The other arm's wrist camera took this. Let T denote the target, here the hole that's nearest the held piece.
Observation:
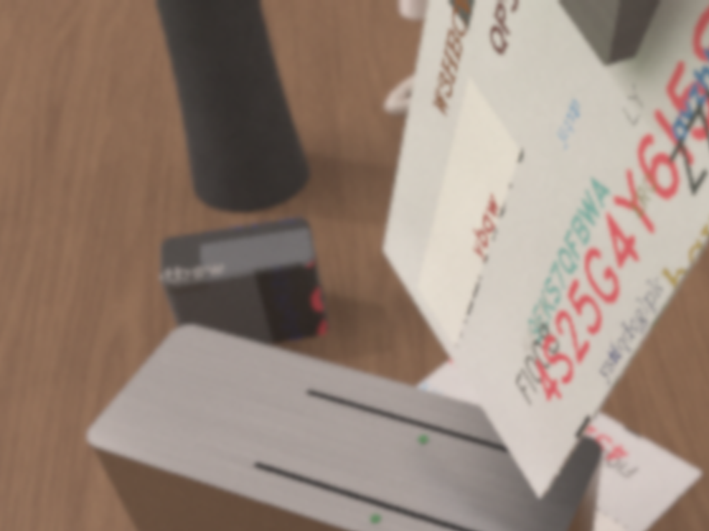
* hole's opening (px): (431, 427)

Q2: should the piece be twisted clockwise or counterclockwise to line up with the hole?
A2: counterclockwise

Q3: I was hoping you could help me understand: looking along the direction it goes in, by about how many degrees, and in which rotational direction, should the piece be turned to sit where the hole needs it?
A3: 34° counterclockwise
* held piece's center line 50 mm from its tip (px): (538, 153)
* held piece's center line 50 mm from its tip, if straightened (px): (444, 82)
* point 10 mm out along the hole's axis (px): (427, 388)

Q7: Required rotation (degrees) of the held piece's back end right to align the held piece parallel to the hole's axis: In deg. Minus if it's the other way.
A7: -13

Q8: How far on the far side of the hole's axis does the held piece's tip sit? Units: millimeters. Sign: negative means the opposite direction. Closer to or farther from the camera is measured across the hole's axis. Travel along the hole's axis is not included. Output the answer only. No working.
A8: -4
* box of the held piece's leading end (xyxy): [387, 255, 539, 492]
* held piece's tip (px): (461, 370)

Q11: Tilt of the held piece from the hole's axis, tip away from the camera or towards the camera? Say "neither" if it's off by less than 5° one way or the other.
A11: away

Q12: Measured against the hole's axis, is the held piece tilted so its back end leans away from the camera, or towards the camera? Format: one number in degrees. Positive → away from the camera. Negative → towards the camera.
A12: -15
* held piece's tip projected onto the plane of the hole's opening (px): (465, 438)

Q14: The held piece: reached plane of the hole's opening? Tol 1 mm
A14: no
